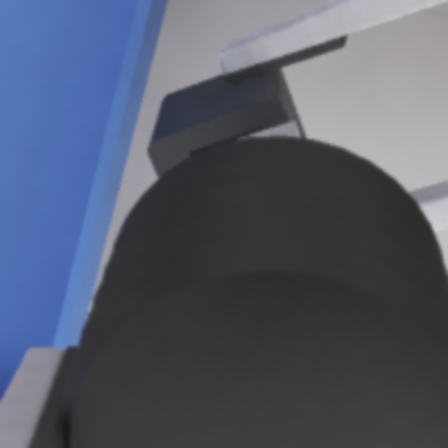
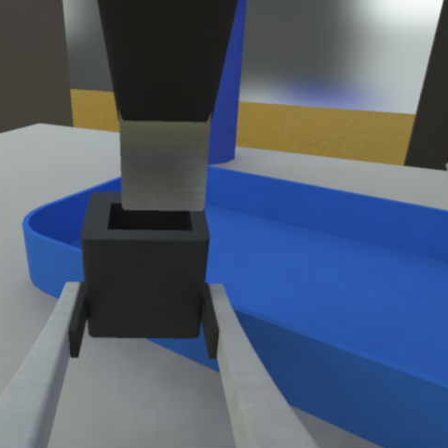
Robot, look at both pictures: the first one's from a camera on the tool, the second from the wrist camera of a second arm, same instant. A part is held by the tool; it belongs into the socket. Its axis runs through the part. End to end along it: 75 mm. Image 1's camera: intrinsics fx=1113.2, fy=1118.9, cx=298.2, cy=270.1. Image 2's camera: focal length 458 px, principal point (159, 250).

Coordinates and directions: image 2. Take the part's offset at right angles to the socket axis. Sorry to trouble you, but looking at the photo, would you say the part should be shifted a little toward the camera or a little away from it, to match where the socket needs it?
away
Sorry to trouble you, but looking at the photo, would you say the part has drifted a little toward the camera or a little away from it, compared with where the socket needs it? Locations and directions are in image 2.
toward
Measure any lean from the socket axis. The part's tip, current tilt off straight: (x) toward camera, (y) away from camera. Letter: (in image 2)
x
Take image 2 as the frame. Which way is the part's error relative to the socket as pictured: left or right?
Right
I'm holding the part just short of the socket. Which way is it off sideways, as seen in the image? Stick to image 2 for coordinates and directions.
Right.
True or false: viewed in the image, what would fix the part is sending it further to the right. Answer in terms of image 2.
False
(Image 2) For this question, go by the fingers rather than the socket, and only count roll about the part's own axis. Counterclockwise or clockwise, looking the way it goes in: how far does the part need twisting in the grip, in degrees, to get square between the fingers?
clockwise, 20 degrees
